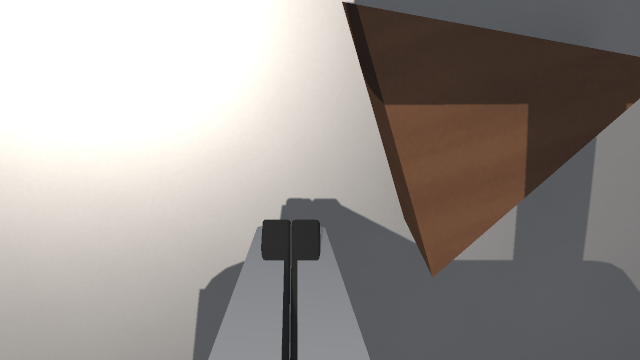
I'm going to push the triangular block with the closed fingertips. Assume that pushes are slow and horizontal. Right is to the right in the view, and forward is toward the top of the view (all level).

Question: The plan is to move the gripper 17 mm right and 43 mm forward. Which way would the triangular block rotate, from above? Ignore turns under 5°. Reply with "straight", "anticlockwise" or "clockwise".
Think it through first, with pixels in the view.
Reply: The push goes from [291, 231] to [383, 8].
In the view, it goes mostly up.
The center of mass is at [465, 107].
The push's line passes left of the center of mass.
Pushing up, left of the center of mass, turns it clockwise.
Answer: clockwise
